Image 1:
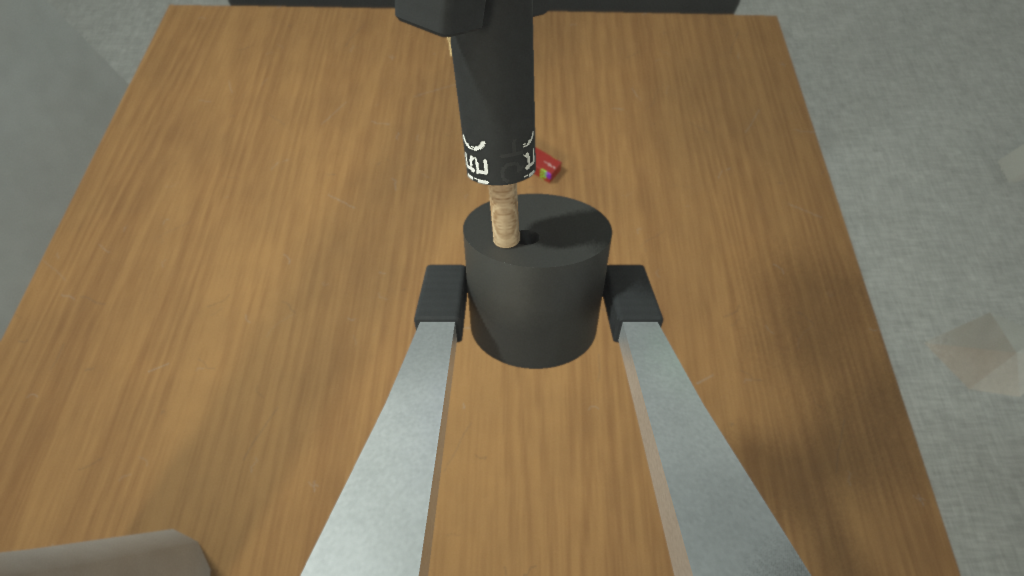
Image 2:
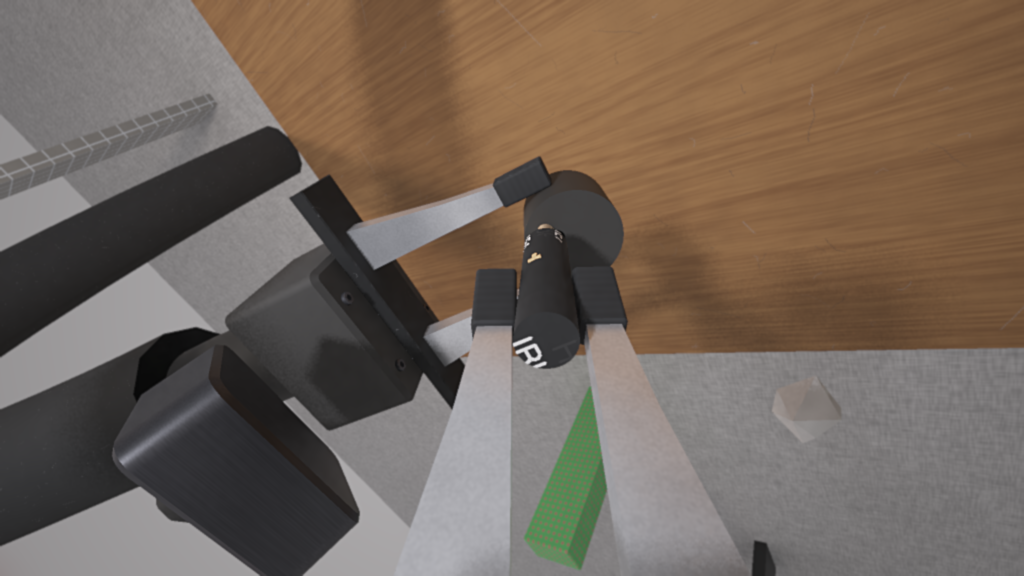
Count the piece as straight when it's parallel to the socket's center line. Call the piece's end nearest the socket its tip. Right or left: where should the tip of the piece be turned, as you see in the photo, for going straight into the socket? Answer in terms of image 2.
left
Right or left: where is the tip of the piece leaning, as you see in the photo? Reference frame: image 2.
right
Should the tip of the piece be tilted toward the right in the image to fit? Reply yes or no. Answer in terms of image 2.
no
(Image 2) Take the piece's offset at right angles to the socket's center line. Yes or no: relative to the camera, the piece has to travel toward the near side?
No
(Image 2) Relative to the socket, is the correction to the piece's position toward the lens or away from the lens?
Away from the lens
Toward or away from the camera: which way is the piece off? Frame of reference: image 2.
Toward the camera
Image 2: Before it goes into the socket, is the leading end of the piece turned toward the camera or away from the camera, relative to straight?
away
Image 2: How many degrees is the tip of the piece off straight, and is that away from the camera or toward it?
2°, away from the camera
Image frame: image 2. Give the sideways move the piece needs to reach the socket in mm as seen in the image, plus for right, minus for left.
+3.1 mm
